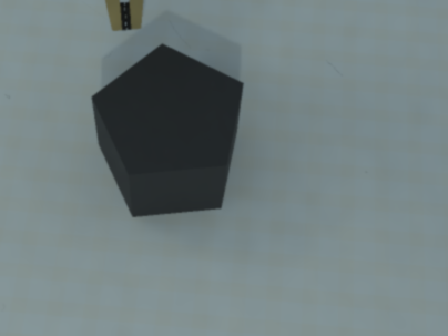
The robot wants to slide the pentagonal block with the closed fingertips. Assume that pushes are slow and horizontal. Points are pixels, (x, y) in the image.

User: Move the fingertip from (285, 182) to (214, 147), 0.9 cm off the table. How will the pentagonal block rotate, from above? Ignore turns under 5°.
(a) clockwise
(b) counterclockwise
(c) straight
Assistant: b
